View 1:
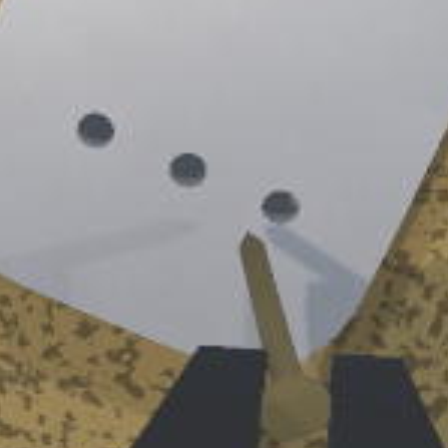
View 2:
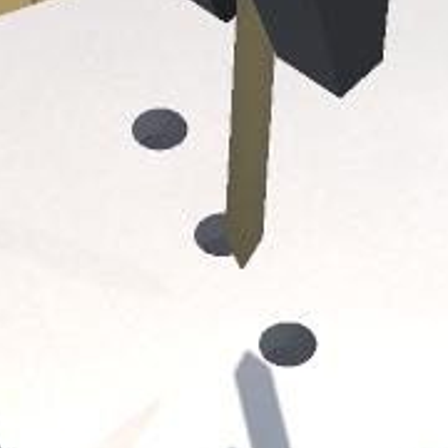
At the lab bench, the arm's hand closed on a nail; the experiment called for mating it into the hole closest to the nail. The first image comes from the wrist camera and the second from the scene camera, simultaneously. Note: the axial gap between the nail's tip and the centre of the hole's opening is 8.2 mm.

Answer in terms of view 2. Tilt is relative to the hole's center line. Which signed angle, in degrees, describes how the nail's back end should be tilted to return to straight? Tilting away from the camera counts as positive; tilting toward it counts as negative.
+5°

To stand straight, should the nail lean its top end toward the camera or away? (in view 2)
away

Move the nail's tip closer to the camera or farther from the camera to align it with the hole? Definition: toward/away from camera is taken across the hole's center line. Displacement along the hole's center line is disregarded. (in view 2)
closer

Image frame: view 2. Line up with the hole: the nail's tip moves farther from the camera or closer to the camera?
closer

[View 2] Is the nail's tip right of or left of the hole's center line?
left

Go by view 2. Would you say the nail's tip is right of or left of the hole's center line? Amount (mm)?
4 mm left

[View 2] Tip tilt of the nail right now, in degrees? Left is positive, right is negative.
+3°

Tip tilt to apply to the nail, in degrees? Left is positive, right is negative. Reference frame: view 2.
-3°
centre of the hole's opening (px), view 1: [280, 207]
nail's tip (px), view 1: [248, 233]
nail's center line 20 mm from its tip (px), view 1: [264, 297]
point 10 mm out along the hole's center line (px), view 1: [282, 232]
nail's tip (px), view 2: [242, 266]
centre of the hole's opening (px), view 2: [287, 344]
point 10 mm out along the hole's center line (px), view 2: [286, 273]
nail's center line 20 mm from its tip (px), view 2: [249, 133]
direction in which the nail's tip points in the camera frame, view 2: [-0.08, 0.52, 0.85]
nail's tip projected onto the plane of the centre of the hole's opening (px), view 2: [243, 323]
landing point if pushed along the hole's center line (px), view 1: [248, 213]

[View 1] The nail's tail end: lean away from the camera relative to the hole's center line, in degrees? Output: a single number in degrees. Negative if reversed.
+2

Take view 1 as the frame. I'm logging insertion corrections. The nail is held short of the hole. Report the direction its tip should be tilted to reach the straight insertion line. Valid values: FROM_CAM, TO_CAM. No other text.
FROM_CAM
